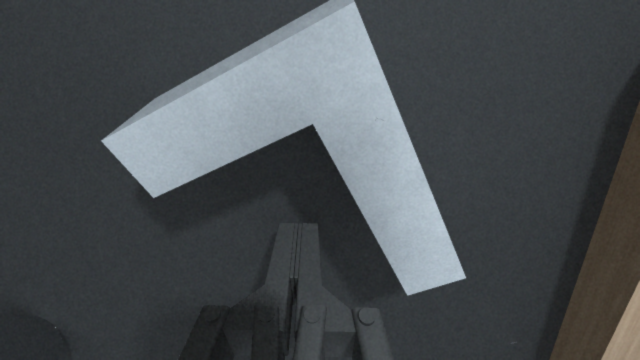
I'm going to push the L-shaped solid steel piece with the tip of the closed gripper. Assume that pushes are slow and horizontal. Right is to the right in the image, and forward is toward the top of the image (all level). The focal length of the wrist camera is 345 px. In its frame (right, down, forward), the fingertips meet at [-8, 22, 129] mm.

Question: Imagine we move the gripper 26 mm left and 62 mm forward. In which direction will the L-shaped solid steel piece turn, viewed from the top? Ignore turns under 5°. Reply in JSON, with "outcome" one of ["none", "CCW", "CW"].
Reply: {"outcome": "CW"}
